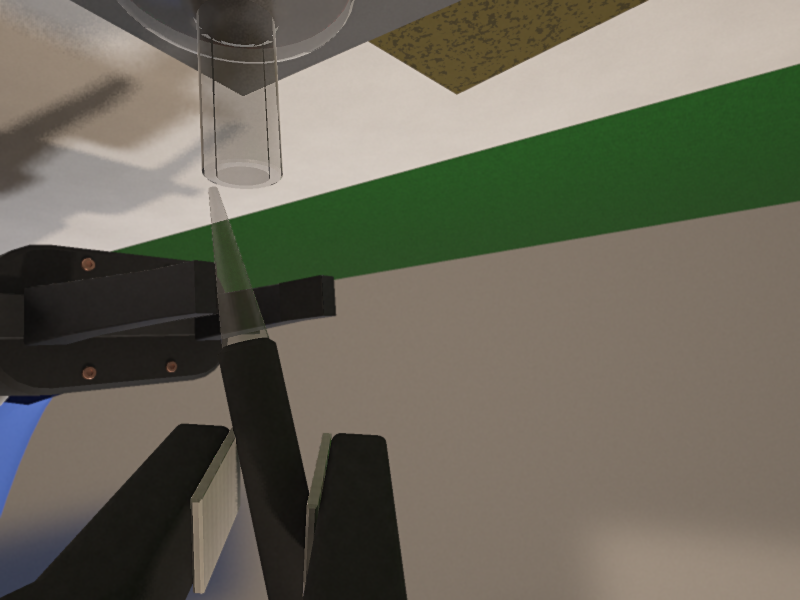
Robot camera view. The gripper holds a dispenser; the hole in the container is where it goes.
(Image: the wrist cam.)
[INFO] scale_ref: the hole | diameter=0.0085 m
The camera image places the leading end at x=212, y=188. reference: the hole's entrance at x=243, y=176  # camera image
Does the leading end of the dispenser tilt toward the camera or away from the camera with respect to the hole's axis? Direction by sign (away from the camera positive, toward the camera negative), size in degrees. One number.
3.4
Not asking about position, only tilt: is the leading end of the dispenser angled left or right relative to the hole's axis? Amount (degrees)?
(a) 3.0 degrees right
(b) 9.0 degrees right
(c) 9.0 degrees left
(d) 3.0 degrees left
c
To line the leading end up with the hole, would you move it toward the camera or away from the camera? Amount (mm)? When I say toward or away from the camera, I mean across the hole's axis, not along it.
toward, 1.7 mm
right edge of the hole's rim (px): x=270, y=177
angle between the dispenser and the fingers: 68.1 degrees
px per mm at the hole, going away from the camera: 2.2
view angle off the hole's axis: 69.2 degrees
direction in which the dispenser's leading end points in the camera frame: [-0.24, -0.96, 0.11]
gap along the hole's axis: 1.6 mm
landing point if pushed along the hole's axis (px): x=212, y=179
